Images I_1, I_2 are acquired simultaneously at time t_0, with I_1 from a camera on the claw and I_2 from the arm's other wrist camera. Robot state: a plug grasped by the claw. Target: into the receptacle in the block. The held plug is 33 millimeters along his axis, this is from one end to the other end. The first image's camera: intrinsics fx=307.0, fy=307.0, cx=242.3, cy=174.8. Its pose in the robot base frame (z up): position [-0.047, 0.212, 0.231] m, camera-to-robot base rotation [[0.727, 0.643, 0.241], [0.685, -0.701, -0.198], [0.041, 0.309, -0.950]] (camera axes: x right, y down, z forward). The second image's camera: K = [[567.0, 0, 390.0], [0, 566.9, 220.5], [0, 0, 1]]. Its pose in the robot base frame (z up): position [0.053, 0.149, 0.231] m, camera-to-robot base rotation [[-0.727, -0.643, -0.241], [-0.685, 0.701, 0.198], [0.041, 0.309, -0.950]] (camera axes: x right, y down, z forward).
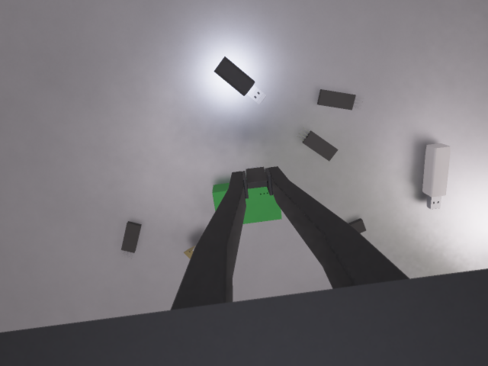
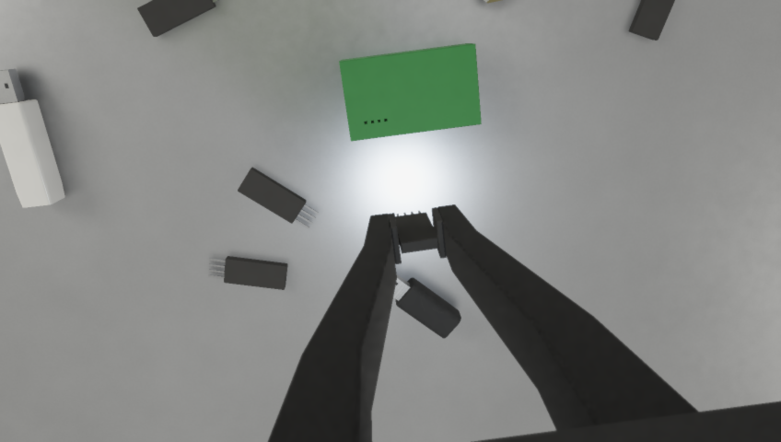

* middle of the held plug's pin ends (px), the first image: (254, 167)
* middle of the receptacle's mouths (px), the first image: (265, 193)
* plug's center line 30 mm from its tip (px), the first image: (257, 182)
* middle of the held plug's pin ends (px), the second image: (408, 212)
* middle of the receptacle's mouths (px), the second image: (375, 121)
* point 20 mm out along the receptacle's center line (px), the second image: (376, 129)
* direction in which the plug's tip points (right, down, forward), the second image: [-0.07, -0.30, 0.95]
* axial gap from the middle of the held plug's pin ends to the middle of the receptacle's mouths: 0.025 m
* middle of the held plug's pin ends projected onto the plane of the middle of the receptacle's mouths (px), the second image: (403, 193)
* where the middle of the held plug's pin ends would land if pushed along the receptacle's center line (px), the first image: (251, 157)
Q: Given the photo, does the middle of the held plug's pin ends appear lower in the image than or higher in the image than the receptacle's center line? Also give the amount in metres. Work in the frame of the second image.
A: lower, 0.028 m
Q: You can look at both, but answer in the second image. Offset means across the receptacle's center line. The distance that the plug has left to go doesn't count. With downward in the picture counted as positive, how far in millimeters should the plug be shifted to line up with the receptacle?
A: -28 mm
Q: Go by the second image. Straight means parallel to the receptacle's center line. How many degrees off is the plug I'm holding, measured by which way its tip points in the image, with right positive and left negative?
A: -2°
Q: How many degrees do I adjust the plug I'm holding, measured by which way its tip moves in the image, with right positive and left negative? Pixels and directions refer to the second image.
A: 2°
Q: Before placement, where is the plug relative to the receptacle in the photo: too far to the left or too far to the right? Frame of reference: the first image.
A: It's too far to the left.
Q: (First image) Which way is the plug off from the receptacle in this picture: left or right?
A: left
